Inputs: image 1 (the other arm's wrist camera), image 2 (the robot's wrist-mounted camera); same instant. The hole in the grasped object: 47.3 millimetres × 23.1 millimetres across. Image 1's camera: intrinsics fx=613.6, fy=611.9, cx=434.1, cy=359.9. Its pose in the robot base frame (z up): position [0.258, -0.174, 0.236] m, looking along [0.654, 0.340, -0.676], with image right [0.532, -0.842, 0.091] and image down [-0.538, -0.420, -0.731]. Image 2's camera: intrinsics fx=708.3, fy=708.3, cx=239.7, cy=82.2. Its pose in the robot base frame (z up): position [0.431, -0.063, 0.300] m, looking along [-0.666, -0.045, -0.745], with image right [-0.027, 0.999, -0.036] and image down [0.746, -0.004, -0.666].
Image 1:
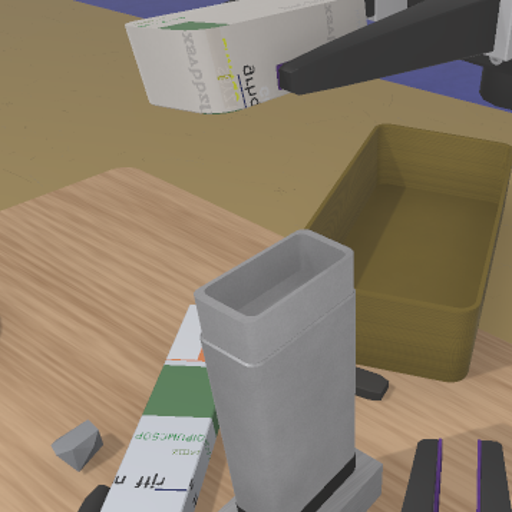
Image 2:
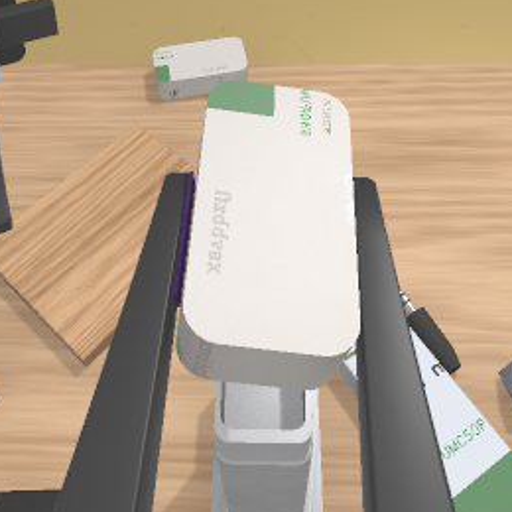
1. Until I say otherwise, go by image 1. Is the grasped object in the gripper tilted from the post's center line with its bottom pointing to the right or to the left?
Right

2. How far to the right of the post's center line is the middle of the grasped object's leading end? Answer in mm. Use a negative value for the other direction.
2

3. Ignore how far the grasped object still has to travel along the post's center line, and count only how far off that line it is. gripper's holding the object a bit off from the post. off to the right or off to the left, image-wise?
to the right

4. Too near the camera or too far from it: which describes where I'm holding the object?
Too far from it.

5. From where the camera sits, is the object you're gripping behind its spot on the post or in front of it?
Behind

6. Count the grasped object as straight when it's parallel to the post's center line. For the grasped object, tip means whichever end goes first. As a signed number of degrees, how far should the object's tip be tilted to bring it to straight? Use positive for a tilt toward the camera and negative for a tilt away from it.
-7°

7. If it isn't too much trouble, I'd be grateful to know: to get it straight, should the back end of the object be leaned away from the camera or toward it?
Toward
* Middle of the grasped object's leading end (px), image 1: (268, 81)
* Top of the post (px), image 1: (278, 271)
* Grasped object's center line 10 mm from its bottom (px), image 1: (258, 33)
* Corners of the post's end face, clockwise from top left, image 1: (188, 294), (303, 226), (357, 251), (248, 326)
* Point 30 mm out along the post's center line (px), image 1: (269, 174)
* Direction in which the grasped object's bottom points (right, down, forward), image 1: [0.06, 0.79, 0.61]
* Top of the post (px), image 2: (263, 339)
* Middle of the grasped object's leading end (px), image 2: (261, 243)
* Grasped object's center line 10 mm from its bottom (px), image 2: (270, 215)
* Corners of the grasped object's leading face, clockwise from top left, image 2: (202, 124), (330, 142), (337, 394), (171, 376)
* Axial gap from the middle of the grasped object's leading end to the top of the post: 52 mm
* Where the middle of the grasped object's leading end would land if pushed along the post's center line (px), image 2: (264, 351)
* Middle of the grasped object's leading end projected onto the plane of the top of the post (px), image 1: (284, 266)
